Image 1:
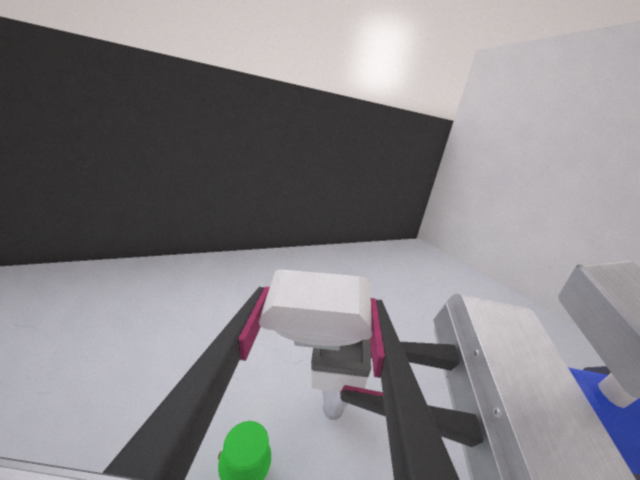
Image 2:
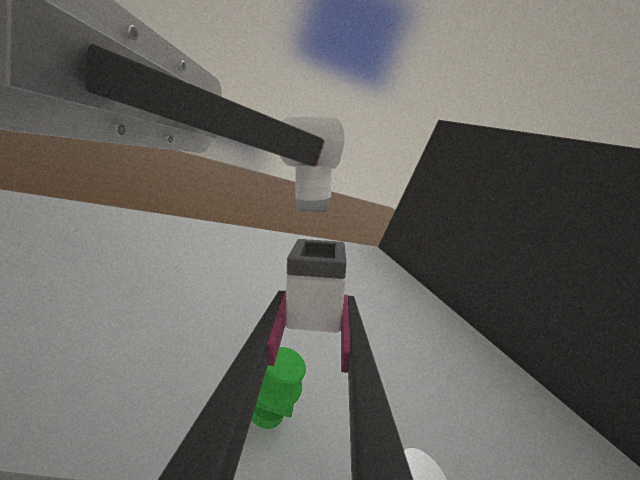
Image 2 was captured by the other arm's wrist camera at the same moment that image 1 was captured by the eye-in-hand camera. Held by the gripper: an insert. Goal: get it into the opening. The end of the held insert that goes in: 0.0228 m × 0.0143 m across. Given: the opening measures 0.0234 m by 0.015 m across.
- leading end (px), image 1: (318, 335)
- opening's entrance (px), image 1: (341, 346)
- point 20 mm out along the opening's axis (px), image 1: (344, 327)
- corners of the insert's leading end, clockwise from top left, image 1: (300, 322), (339, 326), (338, 350), (295, 345)
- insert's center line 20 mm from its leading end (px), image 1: (318, 314)
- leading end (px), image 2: (313, 208)
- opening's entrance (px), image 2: (319, 248)
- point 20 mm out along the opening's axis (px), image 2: (321, 205)
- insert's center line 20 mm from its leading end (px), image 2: (314, 166)
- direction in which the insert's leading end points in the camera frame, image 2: [-0.02, 0.97, 0.24]
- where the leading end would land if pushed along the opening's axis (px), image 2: (312, 240)
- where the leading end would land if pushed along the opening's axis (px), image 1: (317, 351)
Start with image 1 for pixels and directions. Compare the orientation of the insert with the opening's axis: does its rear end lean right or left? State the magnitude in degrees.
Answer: 0.8° left
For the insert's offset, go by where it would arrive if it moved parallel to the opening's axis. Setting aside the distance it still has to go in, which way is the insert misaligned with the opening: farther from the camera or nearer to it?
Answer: Nearer
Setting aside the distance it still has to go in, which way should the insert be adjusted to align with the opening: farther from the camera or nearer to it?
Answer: Farther
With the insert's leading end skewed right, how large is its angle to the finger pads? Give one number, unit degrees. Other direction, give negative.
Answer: 1.4
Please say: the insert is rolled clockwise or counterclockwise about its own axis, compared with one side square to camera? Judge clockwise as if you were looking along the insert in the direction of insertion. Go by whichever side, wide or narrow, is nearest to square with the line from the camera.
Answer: clockwise
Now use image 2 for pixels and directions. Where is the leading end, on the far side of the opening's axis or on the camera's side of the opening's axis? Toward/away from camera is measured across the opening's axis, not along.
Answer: far side
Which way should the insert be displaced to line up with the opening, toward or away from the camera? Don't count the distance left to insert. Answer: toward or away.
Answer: toward
